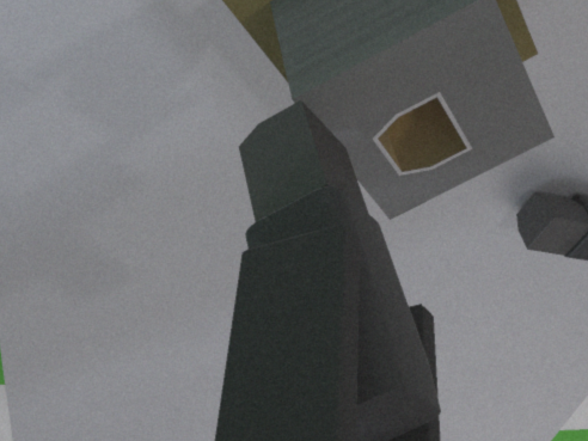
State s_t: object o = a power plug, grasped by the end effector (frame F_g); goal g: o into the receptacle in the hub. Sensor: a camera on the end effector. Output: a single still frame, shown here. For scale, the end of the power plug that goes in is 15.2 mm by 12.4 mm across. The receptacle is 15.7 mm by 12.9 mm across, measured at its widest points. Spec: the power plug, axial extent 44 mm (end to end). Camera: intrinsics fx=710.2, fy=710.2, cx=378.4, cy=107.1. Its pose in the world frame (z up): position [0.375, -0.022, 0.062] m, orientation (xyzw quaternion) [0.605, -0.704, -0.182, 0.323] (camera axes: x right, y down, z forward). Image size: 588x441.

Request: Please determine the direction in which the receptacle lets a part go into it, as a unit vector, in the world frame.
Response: [0.00, 0.00, -1.00]
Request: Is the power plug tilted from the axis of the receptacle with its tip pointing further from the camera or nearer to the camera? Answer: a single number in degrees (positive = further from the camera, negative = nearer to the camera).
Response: -7
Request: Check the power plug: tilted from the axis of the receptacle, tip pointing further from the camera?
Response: no
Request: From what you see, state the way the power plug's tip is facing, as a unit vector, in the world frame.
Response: [0.12, 0.05, -0.99]
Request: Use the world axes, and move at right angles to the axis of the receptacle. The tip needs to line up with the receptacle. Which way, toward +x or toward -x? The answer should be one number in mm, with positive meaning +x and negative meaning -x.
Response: -14.0
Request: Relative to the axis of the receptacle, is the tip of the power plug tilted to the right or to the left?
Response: left
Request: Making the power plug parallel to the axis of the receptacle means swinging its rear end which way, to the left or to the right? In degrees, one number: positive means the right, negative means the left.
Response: -2
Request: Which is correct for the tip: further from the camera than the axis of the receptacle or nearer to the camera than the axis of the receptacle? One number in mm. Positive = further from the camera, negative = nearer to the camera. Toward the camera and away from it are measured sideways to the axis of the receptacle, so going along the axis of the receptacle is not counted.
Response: -17.1
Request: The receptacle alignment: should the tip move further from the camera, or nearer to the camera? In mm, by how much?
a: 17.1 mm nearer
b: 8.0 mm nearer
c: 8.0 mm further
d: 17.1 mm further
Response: d
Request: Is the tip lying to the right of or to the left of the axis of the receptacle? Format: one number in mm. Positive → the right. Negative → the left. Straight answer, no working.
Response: -21.1
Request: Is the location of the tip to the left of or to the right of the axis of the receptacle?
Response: left
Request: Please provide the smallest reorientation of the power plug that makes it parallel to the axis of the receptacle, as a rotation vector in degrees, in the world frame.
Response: [-3, 7, 0]
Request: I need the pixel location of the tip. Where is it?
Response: [290, 142]
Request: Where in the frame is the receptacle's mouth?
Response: [421, 139]
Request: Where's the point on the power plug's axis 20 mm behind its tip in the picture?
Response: [321, 251]
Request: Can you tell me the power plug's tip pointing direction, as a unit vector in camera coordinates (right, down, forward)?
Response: [-0.29, -0.72, 0.63]
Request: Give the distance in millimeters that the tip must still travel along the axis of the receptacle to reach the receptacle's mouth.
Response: 8.2 mm
